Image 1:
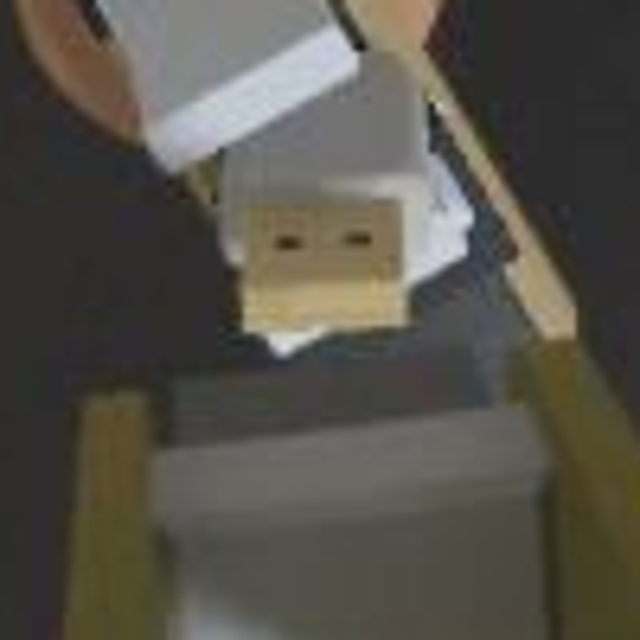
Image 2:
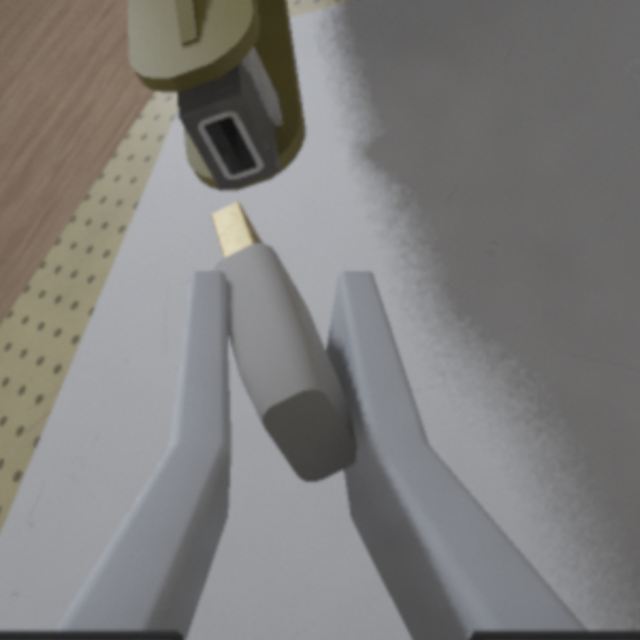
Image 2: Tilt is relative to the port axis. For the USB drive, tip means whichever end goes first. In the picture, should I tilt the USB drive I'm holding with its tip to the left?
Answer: No
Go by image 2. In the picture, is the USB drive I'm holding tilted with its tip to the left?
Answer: Yes
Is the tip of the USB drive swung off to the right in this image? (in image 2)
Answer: No.
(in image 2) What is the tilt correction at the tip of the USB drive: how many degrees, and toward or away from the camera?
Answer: 10° toward the camera
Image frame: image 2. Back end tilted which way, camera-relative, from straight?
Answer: Toward the camera.
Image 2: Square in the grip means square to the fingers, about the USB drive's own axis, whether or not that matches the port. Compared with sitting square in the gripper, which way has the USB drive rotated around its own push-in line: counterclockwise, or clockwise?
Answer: It has rotated counterclockwise, by 26 degrees.
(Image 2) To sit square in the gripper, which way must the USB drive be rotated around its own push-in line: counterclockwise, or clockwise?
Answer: It must be rotated clockwise, by 26 degrees.
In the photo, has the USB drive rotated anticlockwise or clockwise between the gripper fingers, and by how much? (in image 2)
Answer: It has rotated 26° anticlockwise between the fingers.
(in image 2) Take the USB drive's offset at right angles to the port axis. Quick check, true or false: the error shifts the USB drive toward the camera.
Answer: True
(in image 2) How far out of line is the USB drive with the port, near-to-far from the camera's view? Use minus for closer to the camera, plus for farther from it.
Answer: -2 mm
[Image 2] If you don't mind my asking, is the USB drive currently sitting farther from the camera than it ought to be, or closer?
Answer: closer
